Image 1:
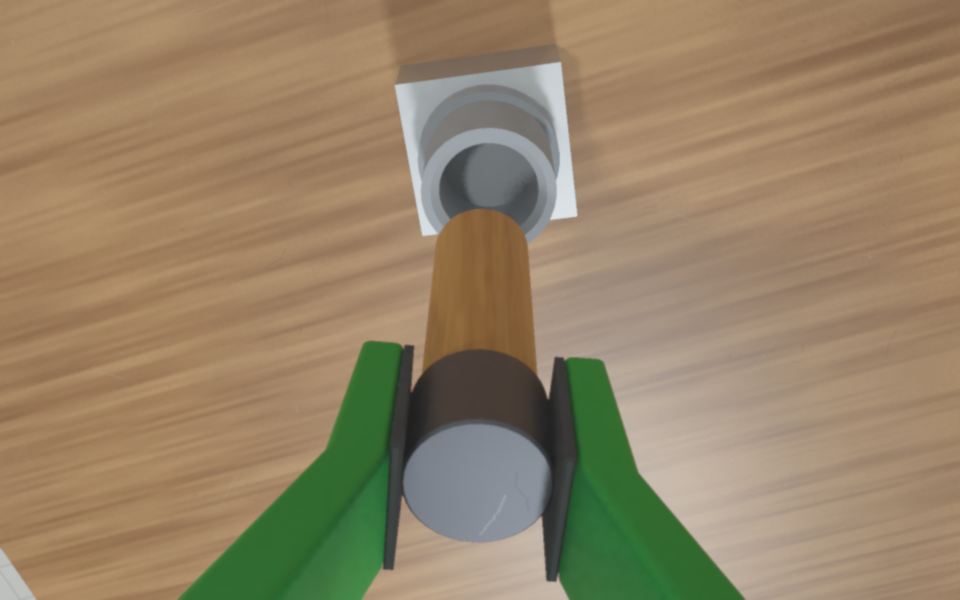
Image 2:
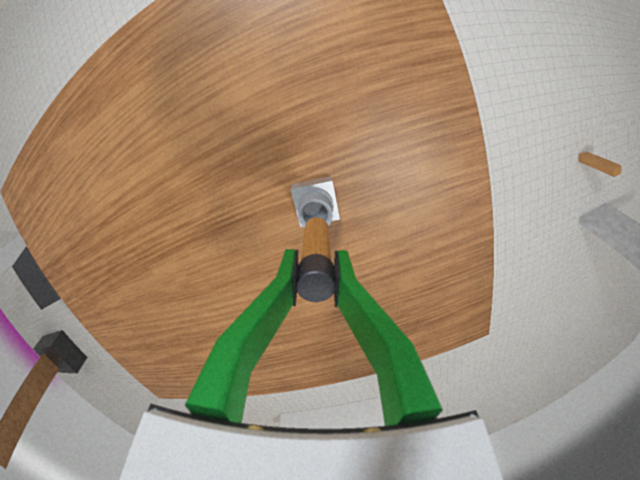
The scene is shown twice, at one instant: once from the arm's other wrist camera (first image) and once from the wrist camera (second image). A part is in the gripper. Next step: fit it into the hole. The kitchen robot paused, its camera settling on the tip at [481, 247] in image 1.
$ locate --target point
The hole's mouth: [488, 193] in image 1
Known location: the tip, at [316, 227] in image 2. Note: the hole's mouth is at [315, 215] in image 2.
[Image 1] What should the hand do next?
Shift the part 1 mm to the right. Then guide it straight in.
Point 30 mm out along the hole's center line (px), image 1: [488, 248]
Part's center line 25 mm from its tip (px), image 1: [480, 304]
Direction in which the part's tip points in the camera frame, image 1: [0.01, -0.47, 0.88]
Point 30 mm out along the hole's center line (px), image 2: [314, 230]
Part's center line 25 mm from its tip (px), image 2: [316, 242]
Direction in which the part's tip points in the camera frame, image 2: [0.01, -0.46, 0.89]
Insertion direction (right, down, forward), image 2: [0.01, -0.47, 0.88]
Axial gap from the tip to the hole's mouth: 27 mm
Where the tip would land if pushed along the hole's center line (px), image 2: [316, 214]
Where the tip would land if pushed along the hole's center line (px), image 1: [482, 198]

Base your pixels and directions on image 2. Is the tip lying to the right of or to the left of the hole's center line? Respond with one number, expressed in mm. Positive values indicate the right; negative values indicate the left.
1

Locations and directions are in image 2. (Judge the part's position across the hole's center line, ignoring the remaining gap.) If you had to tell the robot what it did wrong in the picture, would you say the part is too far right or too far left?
I'd say it's too far right.
